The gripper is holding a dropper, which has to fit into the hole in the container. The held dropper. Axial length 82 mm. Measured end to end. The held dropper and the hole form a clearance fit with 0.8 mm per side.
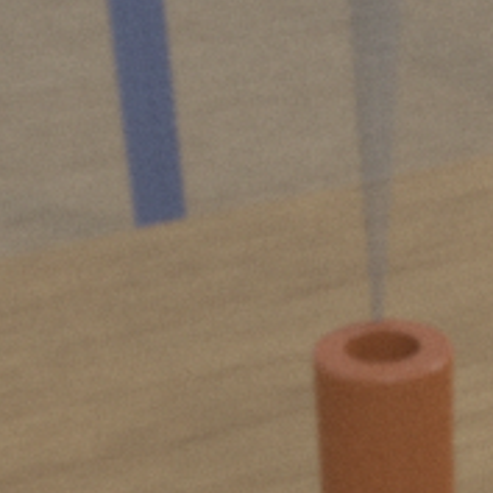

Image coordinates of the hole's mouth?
(382, 346)
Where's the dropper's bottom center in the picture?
(377, 321)
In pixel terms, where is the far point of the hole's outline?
(381, 330)
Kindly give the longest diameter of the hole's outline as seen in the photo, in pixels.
78
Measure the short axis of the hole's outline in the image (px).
33
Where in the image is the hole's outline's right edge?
(421, 345)
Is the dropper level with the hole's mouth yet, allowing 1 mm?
Yes
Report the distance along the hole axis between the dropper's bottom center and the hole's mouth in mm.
0 mm
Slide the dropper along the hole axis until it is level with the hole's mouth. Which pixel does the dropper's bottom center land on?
(377, 322)
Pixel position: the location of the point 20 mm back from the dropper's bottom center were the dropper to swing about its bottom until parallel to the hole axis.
(370, 140)
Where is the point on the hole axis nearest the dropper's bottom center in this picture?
(382, 345)
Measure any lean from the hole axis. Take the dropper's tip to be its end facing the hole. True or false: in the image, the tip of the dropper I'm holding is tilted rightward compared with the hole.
False
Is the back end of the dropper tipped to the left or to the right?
right
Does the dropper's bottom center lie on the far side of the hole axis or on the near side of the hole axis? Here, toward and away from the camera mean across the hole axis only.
Far side
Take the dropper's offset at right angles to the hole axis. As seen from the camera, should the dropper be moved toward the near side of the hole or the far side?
near
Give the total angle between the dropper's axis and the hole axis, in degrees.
2
